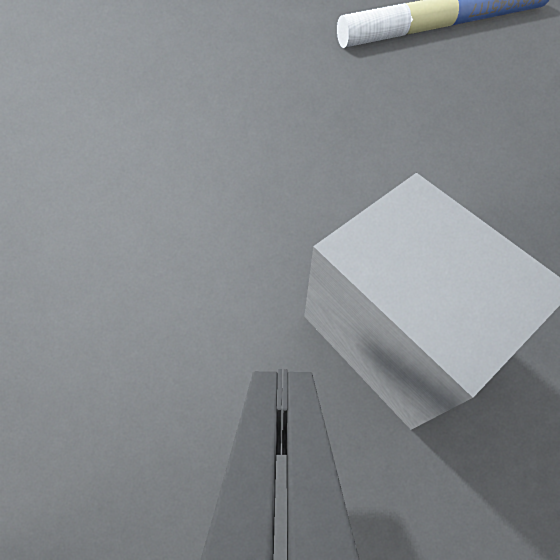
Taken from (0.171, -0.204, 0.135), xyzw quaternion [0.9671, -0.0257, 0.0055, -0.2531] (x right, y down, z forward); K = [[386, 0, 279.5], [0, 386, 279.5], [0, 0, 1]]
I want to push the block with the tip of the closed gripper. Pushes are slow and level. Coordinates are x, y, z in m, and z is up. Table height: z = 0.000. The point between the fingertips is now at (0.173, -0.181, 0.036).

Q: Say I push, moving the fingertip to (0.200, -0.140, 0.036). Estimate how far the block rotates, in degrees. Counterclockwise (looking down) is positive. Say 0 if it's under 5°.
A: -33
